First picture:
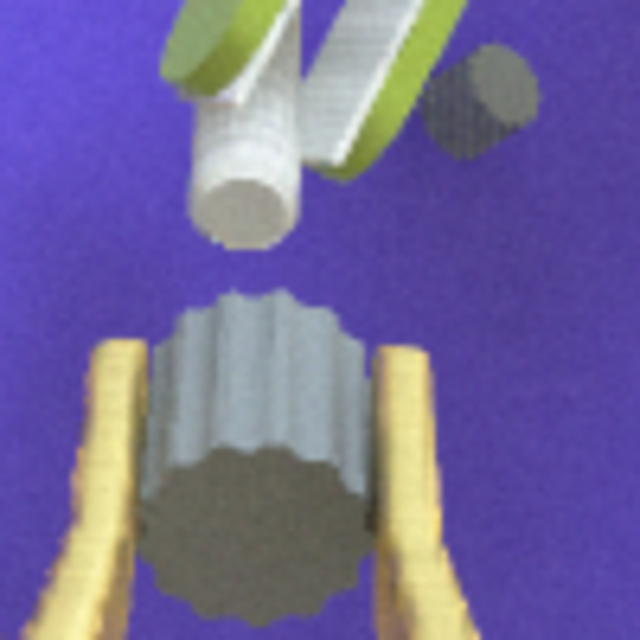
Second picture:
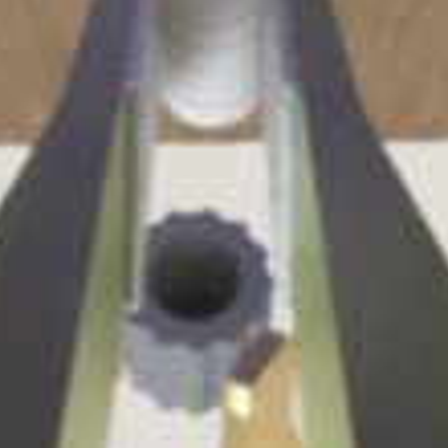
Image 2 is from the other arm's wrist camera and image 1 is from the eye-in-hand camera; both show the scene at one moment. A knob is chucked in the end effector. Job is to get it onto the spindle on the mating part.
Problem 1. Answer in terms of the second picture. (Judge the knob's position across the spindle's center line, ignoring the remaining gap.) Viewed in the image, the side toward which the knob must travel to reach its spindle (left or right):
Right
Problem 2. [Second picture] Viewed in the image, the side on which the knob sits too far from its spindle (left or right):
Left
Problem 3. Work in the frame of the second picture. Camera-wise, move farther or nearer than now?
Farther
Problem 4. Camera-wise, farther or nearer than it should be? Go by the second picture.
Nearer
